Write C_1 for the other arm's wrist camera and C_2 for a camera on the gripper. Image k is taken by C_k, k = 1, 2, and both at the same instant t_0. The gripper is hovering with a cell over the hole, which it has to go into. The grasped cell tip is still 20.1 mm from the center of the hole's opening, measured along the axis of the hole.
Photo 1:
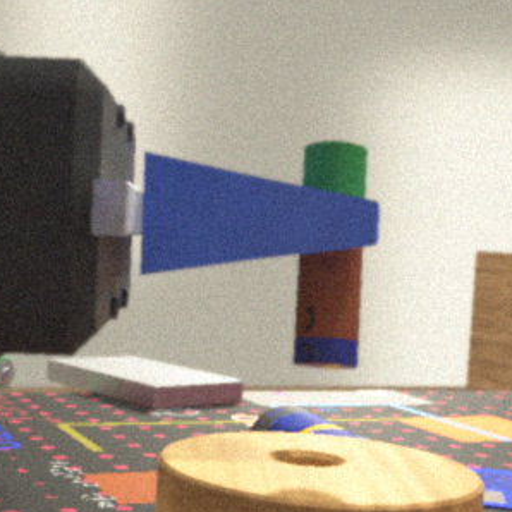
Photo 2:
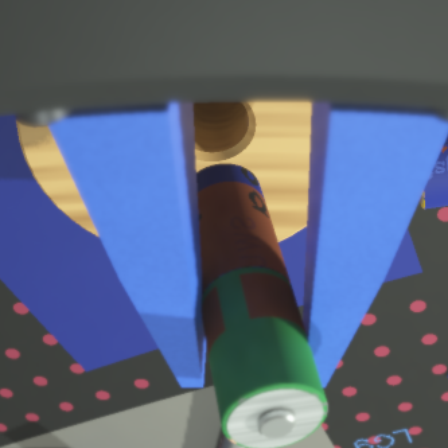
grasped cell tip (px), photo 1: (325, 367)
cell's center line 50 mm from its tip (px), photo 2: (275, 420)
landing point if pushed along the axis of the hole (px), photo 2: (224, 137)
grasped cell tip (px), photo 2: (220, 195)
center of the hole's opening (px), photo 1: (307, 457)
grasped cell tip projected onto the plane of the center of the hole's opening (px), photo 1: (319, 456)
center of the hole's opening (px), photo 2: (210, 125)

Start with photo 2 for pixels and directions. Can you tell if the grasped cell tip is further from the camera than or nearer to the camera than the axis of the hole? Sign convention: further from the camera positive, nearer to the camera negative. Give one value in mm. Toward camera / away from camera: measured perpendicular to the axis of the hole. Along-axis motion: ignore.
3

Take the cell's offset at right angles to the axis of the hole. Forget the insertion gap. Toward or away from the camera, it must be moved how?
Toward the camera
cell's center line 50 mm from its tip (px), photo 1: (335, 148)

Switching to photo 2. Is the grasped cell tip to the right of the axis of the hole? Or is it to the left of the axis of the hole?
right
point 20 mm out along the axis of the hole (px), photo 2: (204, 181)

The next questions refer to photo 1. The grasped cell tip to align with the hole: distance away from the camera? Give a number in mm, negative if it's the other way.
-3

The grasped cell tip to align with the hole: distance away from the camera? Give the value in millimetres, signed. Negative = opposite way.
-3
